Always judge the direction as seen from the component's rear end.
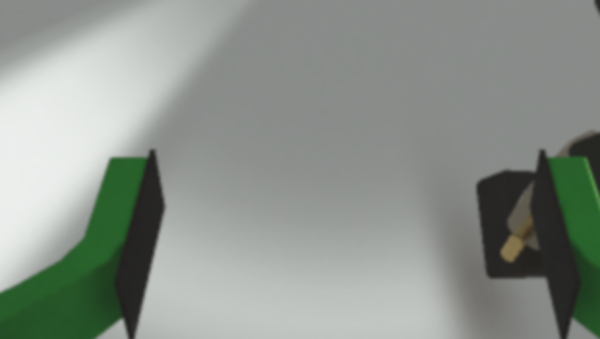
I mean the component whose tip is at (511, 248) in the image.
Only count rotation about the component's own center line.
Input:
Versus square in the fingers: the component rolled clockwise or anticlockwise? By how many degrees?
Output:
Clockwise, 25°

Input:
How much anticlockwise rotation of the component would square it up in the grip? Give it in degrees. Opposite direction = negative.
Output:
+25
